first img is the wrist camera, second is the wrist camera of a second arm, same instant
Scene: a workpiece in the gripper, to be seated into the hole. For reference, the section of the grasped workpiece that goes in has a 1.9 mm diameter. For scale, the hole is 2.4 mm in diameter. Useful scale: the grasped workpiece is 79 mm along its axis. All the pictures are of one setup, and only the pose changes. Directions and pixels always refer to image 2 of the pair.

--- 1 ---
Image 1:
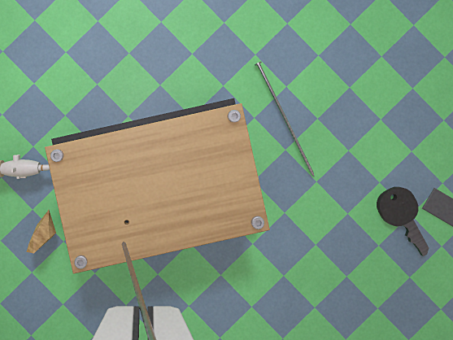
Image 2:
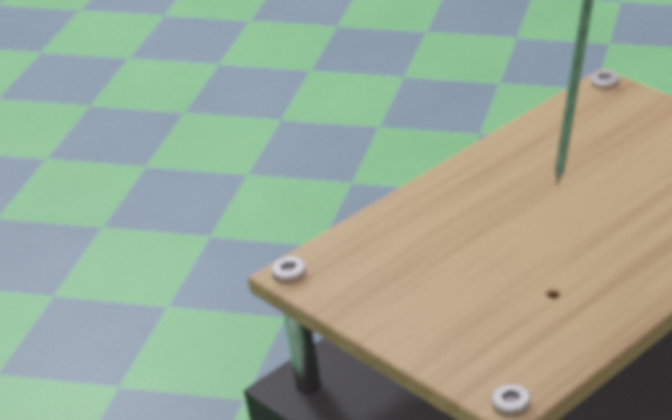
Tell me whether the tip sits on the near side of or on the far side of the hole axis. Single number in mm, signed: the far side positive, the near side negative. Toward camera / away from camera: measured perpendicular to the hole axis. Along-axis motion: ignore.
-1.1
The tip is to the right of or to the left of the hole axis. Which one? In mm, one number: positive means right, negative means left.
0.9
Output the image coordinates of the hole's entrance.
(553, 293)
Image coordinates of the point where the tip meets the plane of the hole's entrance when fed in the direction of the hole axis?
(558, 297)

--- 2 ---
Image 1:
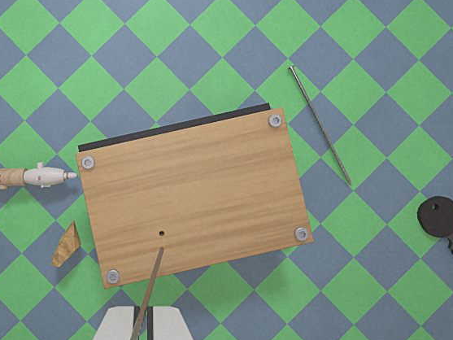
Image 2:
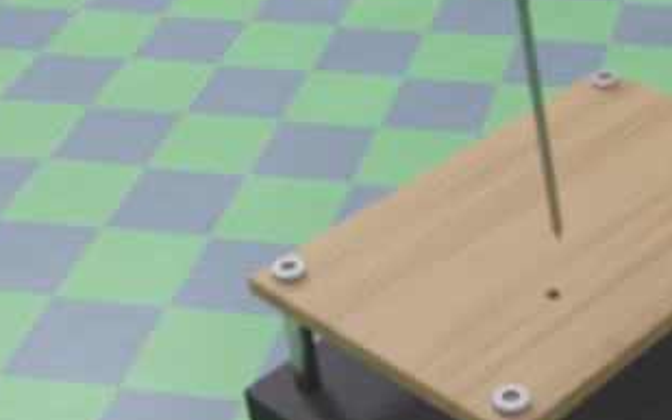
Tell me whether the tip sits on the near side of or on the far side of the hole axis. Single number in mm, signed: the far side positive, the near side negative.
-1.6
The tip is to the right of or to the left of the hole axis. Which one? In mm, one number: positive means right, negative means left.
1.1
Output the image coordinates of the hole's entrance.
(553, 293)
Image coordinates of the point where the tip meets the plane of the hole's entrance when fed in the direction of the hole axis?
(559, 299)

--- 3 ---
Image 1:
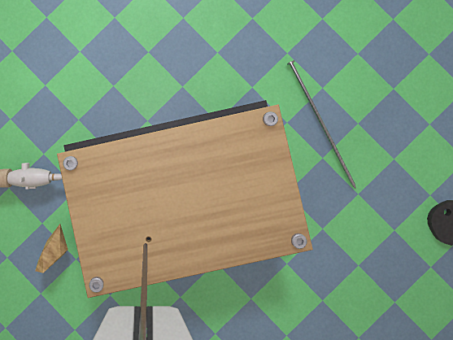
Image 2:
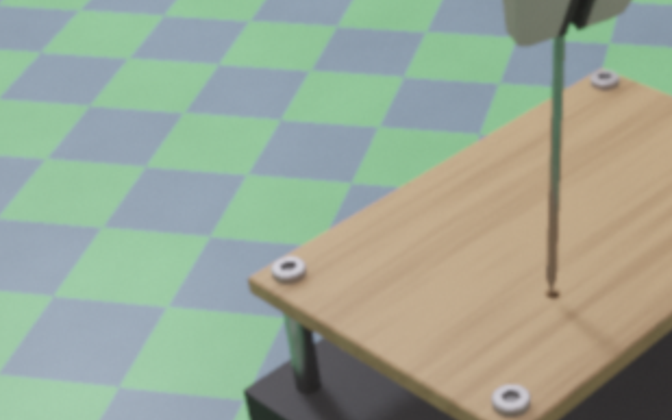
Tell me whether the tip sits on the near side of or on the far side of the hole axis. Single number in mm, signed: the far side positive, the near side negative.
-1.5
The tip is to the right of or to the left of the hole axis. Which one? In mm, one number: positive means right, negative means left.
-0.4
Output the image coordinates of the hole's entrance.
(553, 293)
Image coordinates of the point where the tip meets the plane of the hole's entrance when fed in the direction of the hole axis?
(551, 298)

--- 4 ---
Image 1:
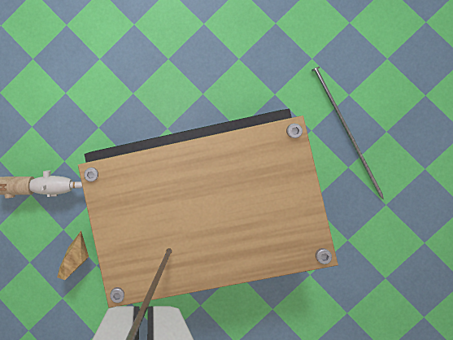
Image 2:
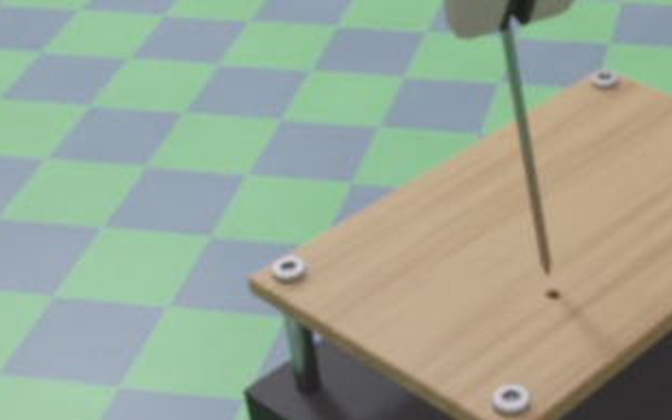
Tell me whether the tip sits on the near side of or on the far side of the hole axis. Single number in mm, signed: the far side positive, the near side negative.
2.2
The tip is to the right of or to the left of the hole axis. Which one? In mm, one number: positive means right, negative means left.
-0.9
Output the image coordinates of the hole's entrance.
(553, 293)
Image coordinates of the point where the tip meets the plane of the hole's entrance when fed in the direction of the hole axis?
(548, 286)

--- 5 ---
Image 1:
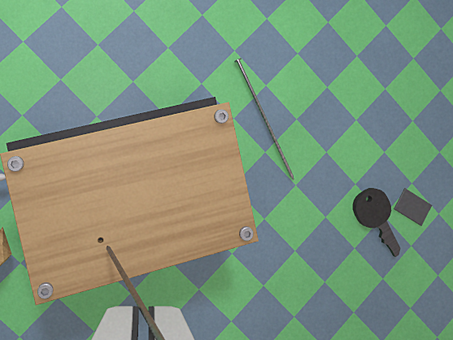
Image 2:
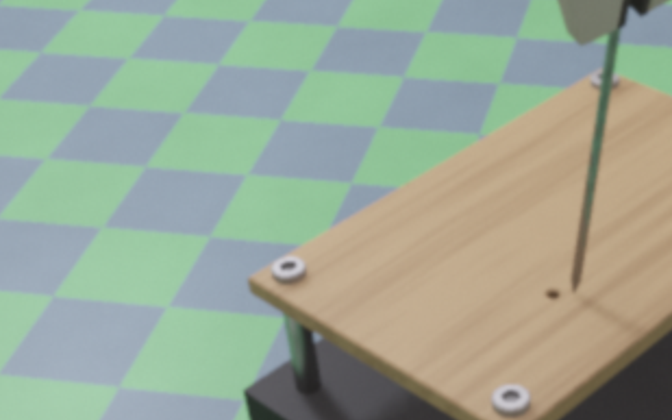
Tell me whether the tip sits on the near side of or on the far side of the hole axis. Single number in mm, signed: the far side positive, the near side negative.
-0.3
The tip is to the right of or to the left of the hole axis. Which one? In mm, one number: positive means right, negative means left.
3.6
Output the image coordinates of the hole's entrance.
(553, 293)
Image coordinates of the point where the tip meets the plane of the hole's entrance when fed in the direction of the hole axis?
(573, 294)
